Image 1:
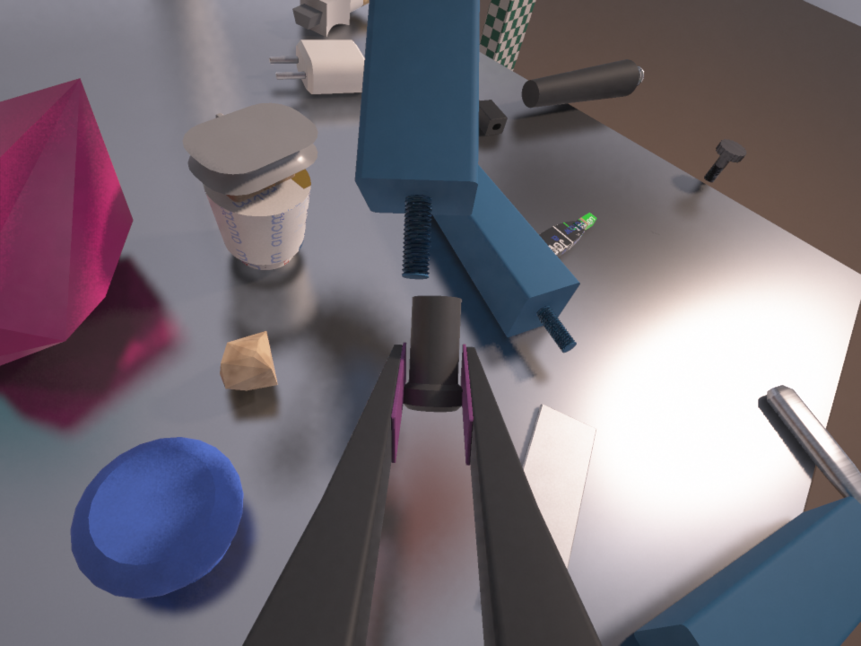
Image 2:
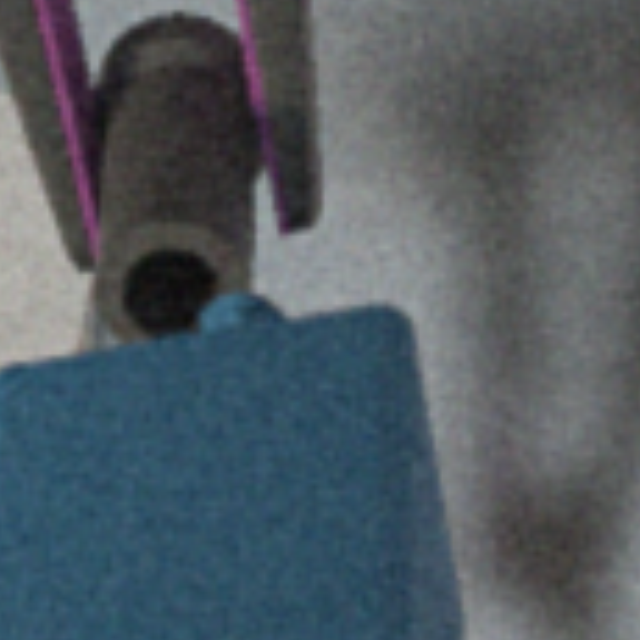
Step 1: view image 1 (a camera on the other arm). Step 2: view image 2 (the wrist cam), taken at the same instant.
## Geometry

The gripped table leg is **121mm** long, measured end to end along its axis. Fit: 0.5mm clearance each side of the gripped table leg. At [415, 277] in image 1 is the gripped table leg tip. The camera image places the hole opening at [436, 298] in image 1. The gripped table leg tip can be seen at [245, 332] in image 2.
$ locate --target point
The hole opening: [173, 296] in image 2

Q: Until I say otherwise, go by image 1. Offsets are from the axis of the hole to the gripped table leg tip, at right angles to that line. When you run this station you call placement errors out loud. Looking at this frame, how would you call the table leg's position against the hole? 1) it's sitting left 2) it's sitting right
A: 1
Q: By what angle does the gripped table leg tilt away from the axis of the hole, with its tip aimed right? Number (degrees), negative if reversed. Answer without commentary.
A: 0
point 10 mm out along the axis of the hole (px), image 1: [438, 262]
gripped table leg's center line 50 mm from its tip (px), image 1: [422, 103]
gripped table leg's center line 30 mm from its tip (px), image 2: [238, 578]
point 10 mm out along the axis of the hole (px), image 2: [169, 370]
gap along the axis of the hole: 5.7 mm
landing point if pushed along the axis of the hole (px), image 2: [246, 290]
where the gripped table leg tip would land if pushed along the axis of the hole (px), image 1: [414, 297]
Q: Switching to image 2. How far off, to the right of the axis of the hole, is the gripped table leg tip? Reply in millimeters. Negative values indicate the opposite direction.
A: 6.1
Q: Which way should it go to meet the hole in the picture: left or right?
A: Left
